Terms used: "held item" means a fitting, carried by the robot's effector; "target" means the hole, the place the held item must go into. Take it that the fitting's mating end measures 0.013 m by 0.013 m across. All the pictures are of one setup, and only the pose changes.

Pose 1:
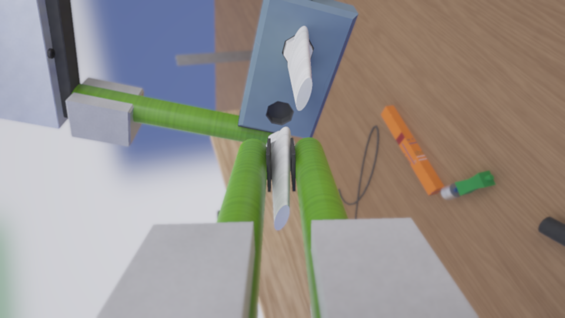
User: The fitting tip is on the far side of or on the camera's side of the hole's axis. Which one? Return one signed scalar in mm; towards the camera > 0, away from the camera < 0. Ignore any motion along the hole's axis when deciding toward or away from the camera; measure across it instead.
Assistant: 0.1
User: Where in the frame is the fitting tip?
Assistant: [280, 140]
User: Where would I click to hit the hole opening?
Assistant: [279, 113]

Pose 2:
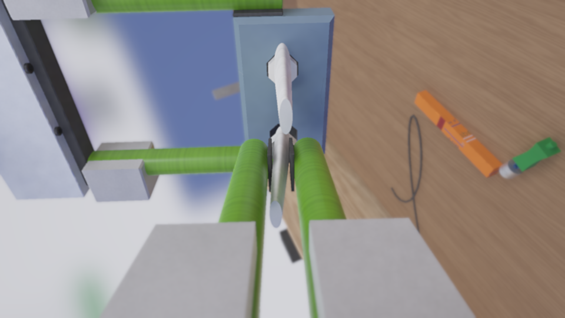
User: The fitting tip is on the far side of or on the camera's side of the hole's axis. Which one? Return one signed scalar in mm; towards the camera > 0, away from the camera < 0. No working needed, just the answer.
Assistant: 4.0
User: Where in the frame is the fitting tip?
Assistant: [283, 141]
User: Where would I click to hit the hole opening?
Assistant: [283, 135]

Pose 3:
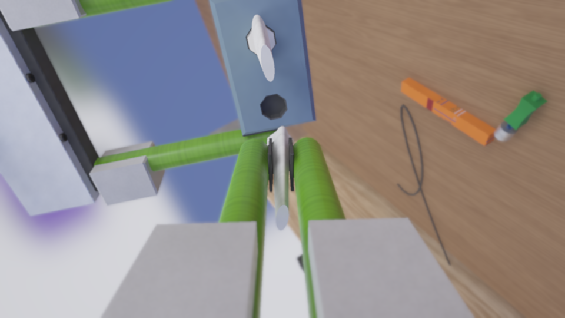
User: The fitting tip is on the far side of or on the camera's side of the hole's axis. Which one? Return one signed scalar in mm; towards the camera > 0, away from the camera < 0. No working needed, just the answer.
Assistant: -6.0
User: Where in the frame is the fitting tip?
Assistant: [280, 140]
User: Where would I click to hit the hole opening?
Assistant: [273, 107]

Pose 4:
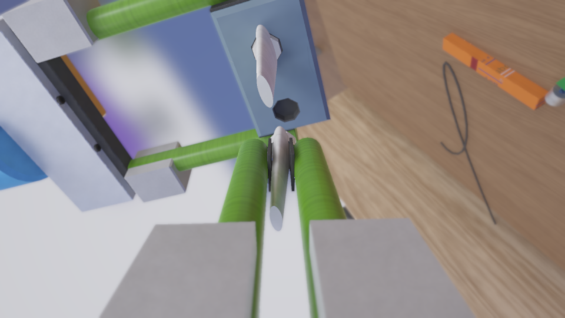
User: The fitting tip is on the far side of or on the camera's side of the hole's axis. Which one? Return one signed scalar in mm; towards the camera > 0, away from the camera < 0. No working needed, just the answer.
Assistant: 0.4
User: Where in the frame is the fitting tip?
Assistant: [283, 140]
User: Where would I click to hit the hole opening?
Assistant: [286, 110]

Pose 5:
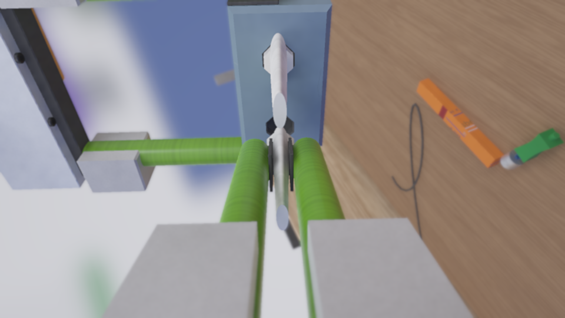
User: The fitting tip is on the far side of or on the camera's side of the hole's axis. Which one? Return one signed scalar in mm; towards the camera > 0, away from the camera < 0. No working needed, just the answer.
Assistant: 0.0
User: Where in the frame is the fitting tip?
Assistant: [280, 140]
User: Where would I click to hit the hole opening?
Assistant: [280, 127]

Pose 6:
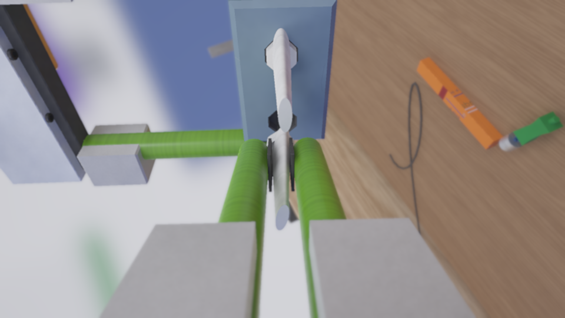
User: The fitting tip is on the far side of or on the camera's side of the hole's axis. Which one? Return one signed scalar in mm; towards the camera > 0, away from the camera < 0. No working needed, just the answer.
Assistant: -2.5
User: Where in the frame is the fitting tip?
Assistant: [280, 140]
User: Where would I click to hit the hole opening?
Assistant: [282, 121]

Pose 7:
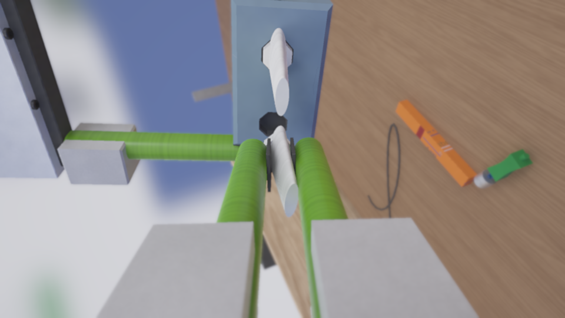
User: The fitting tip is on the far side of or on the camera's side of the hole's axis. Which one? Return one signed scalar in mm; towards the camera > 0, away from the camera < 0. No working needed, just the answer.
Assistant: -4.0
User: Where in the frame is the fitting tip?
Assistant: [276, 144]
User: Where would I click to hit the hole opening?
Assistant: [273, 124]
